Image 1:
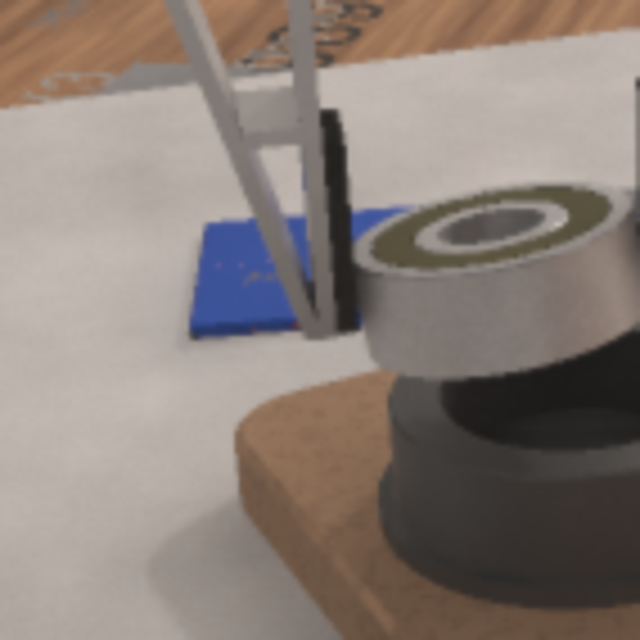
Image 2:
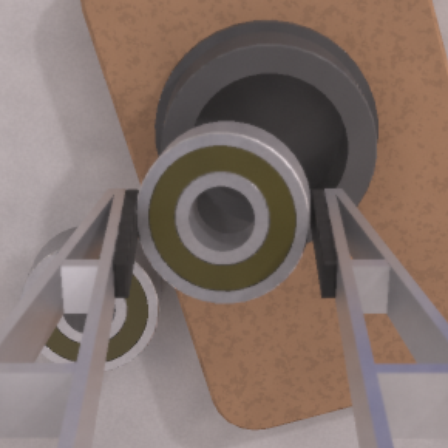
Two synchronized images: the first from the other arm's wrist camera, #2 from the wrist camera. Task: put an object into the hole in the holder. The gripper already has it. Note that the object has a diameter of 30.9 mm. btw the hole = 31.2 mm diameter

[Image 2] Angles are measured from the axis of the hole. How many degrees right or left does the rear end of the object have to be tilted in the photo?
5° right.

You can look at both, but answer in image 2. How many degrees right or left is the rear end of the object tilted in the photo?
5° left.

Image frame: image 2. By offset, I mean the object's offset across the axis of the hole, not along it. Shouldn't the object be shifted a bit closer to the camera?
Yes

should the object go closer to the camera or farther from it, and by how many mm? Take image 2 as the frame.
closer to the camera, 5.8 mm

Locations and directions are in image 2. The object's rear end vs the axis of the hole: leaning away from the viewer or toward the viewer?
toward
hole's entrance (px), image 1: (576, 385)
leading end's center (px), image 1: (509, 322)
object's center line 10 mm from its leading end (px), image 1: (492, 234)
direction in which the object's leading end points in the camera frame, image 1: [0.17, 0.96, 0.24]
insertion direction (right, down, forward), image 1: [0.04, 0.94, 0.33]
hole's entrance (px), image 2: (269, 150)
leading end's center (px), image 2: (228, 202)
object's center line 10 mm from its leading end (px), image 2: (222, 217)
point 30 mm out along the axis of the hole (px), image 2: (277, 207)
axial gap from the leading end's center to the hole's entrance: 11.7 mm
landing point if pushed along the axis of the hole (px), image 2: (227, 180)
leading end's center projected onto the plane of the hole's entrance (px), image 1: (515, 419)

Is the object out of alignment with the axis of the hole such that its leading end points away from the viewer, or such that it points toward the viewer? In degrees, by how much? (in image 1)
6 degrees toward
